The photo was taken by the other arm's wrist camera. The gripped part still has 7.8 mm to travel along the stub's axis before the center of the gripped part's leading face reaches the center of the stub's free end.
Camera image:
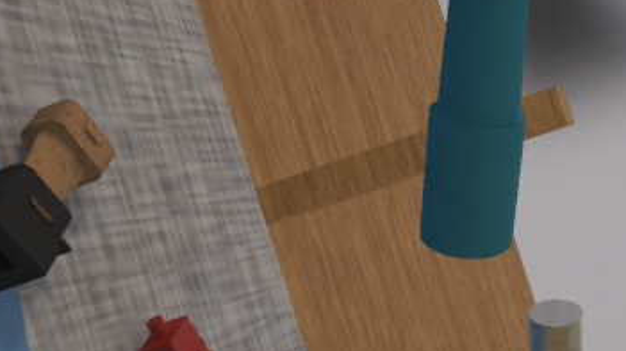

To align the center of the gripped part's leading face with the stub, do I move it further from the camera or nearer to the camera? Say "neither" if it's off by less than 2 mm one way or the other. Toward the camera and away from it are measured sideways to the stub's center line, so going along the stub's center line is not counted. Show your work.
Leading end at [466, 239], stub at [555, 312]
Gap along the axis ≈ 7.8 mm
Pushed straight on, it lands at [469, 300]
Its miss has a component of 16.1 px further from the camera
Scale that way ≈ 4.3 px/mm
Offset = 16.1 / 4.3 = 3.7 mm
Answer: nearer
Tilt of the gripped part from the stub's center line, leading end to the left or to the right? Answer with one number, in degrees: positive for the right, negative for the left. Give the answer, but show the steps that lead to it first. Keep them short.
Leading end at [466, 239]
20 mm back along its center line: [482, 67]
If it were straight, that would be at [456, 66]
The difference has a component of 26.4 px to the right
At about 9.59 px/mm, that's 26.4 / 9.59 = 2.8 mm
Its tail end leans asin(2.8 / 20) = 8° that way, so its leading end points to the left
Answer: -8
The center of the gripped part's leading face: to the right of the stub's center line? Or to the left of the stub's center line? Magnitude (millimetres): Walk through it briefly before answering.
Leading end at [466, 239], stub at [555, 312]
Gap along the axis ≈ 7.8 mm
Pushed straight on, it lands at [469, 300]
Its miss has a component of 85.7 px to the left
Scale that way ≈ 8.78 px/mm
Offset = 85.7 / 8.78 = 9.8 mm
Answer: left, 9.8 mm
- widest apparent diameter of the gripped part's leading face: 93 px
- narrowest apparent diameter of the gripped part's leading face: 39 px
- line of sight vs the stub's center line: 60°
